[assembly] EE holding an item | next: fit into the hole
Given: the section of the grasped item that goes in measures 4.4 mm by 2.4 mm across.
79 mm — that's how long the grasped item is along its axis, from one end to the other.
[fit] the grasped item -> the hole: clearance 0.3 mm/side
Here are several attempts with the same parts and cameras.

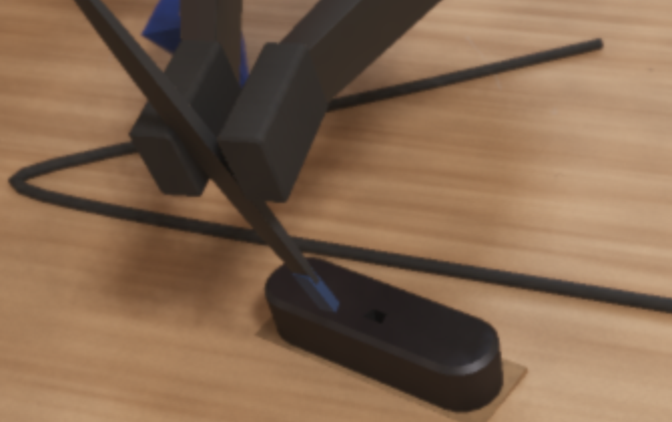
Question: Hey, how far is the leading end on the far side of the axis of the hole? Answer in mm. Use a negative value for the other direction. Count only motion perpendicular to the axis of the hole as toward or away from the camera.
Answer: -1.4

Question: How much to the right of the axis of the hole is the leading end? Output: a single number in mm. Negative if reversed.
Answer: -8.7

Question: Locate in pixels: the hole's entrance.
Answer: [376, 315]

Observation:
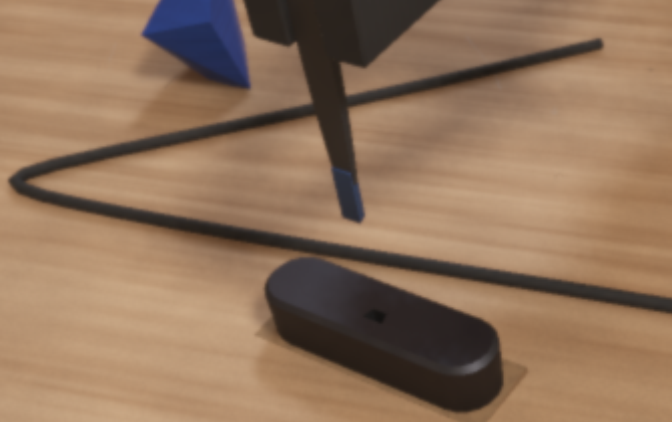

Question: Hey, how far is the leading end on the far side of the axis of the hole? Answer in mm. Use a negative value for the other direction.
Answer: -1.8

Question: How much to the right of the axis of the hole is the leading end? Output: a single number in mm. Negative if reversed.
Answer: 0.3

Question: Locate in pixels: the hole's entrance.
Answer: [376, 315]

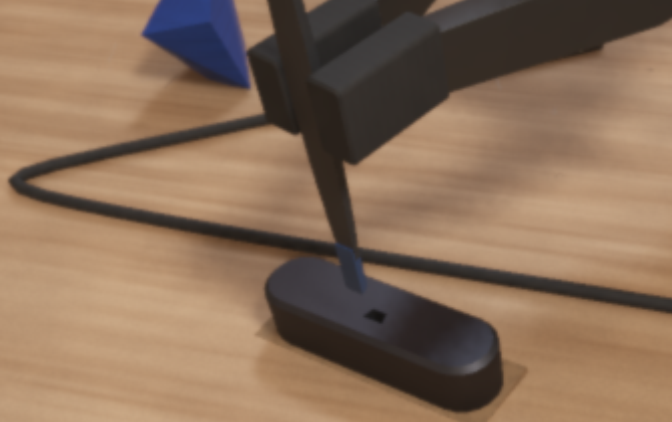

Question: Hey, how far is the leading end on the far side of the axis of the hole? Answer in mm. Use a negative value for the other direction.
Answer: -2.2

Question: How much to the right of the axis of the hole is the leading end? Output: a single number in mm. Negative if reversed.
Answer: -2.3

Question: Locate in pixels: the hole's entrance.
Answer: [376, 315]

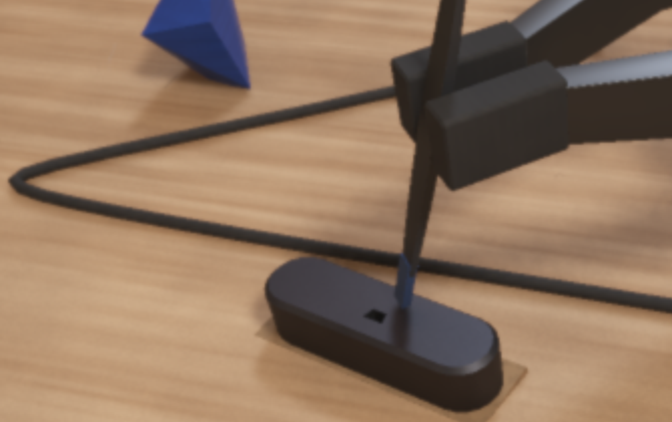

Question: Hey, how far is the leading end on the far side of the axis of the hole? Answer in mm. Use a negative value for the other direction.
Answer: 1.4

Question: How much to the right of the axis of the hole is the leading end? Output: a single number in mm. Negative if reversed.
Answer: 6.2

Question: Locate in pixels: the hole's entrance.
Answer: [376, 315]

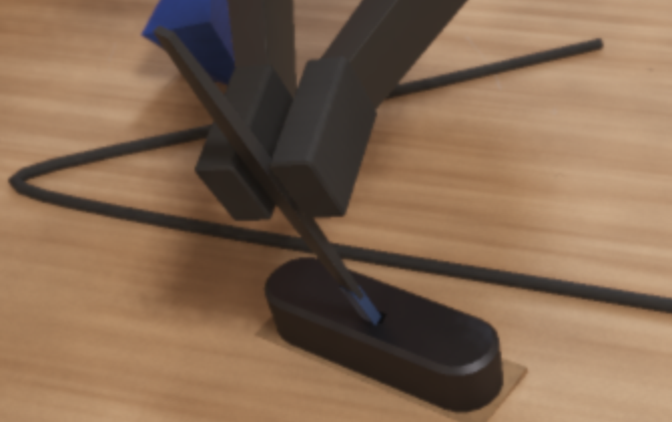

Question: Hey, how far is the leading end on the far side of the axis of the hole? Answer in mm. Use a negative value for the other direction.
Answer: -0.9

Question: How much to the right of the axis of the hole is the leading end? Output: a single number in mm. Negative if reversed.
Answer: -0.8

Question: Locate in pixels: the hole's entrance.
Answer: [376, 315]

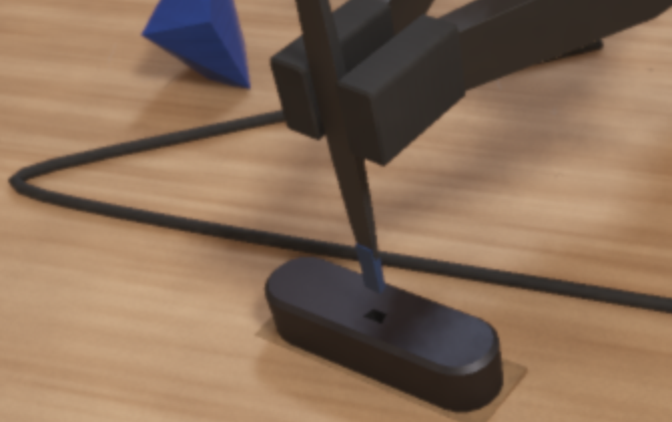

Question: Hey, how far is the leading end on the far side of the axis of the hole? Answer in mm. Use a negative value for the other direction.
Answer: 0.1

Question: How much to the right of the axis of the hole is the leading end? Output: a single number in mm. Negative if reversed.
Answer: 1.4

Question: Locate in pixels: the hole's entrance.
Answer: [376, 315]
